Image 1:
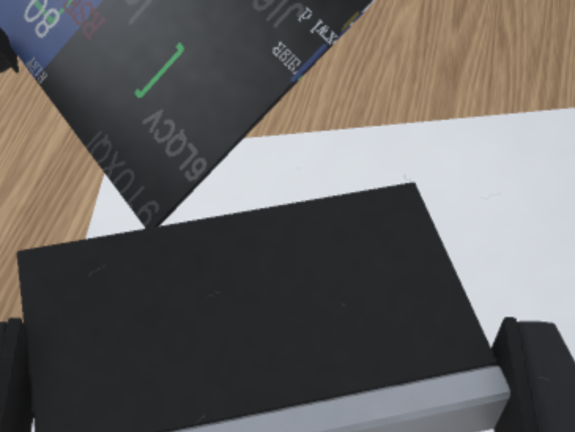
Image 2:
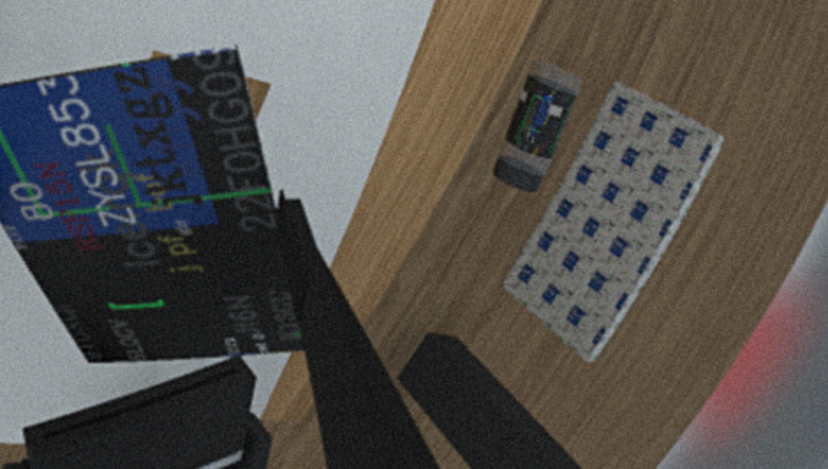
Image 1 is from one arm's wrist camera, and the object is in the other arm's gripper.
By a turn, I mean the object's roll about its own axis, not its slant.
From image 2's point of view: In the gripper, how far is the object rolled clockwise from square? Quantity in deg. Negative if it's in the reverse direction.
7
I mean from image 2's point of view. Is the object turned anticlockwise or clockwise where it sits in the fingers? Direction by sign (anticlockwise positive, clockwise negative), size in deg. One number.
-7
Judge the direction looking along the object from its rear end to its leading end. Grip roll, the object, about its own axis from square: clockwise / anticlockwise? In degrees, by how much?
Clockwise, 7 deg
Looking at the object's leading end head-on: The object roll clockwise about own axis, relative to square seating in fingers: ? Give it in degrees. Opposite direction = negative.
-7
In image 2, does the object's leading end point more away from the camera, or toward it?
Away
